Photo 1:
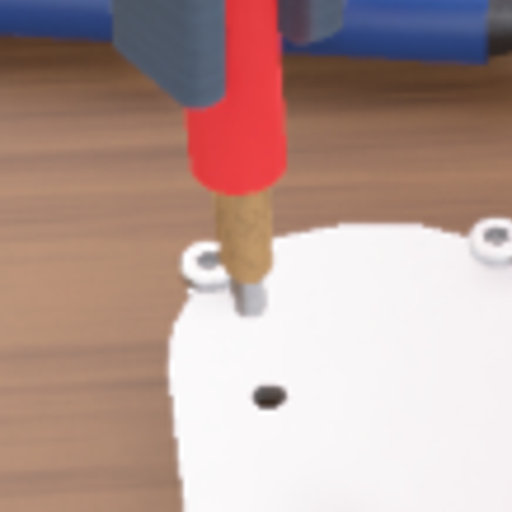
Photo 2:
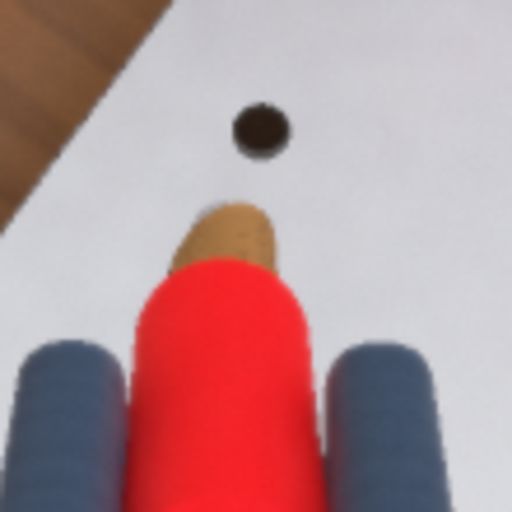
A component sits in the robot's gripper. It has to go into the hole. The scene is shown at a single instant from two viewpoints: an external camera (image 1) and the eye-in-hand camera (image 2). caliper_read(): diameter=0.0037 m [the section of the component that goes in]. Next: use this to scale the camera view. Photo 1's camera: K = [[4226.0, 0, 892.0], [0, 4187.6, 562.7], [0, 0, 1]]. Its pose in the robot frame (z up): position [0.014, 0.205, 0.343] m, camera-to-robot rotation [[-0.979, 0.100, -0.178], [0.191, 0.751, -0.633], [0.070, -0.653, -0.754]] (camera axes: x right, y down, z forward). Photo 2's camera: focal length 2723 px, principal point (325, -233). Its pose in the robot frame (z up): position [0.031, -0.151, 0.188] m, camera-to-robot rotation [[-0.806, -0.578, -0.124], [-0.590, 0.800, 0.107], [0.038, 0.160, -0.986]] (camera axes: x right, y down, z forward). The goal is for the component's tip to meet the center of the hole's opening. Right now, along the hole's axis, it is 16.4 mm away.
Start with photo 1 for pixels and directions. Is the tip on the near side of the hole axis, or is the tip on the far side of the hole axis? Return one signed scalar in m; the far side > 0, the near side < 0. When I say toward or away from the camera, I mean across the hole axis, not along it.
-0.003
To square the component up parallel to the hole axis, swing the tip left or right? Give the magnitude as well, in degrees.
left, 1 deg
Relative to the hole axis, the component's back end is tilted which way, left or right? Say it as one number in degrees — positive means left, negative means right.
1
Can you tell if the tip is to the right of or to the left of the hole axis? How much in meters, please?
left, 0.001 m
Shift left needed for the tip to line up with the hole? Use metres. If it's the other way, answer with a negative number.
-0.001
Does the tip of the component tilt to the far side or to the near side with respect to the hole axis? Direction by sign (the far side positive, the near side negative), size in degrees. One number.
-1
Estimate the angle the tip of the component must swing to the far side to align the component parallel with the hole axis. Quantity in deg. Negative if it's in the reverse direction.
1
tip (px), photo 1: (250, 309)
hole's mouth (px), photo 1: (269, 396)
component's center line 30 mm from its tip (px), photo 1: (233, 94)
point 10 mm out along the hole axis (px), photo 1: (265, 332)
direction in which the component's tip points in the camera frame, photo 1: [-0.06, 0.67, 0.74]
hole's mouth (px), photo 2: (261, 132)
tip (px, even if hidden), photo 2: (220, 228)
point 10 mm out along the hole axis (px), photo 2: (263, 177)
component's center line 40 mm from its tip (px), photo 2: (223, 480)
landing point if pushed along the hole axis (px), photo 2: (220, 149)
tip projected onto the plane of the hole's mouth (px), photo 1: (257, 415)
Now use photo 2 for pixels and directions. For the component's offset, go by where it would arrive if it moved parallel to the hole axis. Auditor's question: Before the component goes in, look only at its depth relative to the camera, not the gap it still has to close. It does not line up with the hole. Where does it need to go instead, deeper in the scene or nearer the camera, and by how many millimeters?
Nearer the camera, 1 mm
